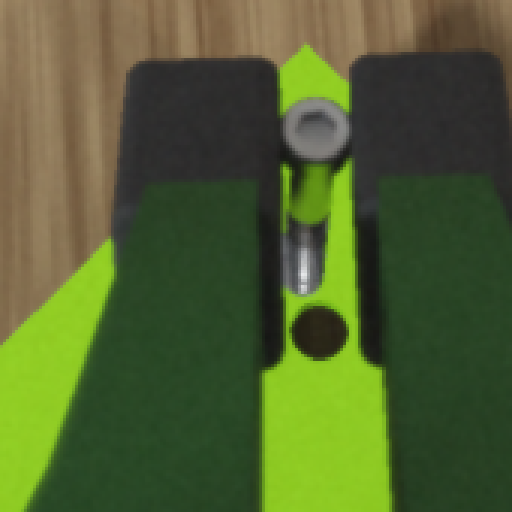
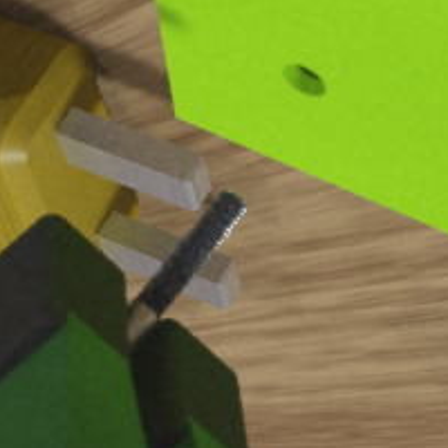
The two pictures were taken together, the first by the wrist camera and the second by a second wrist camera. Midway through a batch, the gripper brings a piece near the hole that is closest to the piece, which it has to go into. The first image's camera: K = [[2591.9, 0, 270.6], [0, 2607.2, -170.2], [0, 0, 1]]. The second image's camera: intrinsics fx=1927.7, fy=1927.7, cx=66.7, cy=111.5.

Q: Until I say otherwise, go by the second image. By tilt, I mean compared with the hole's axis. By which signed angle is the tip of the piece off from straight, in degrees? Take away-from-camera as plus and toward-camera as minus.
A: -7°
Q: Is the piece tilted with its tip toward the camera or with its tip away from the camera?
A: It's tilted 7° with its tip toward the camera.
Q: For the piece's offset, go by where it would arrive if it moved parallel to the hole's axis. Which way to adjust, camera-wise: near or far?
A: Near.
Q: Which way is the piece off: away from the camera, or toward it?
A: away
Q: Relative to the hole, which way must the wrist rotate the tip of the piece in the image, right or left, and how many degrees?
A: Left, 6 degrees
